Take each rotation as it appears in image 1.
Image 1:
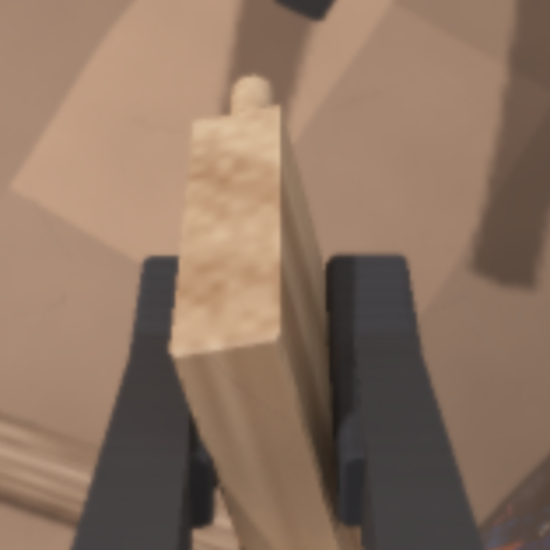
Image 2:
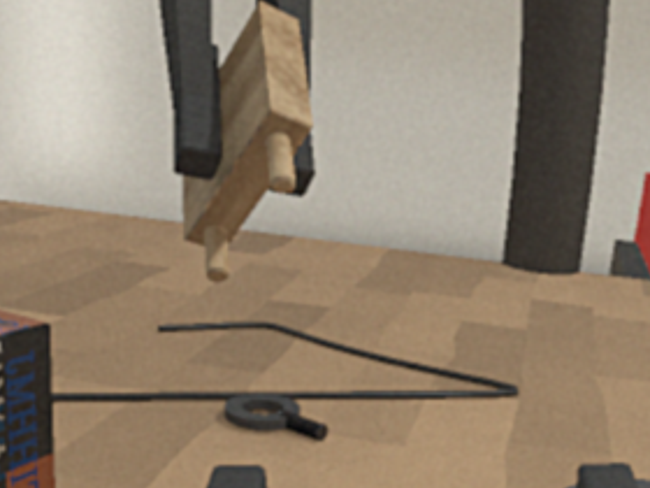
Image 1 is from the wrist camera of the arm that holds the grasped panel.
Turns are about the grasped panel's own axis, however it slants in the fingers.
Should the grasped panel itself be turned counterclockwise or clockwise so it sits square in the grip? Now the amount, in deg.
clockwise, 13 deg

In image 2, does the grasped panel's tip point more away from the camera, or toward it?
toward

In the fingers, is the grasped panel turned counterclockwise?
yes
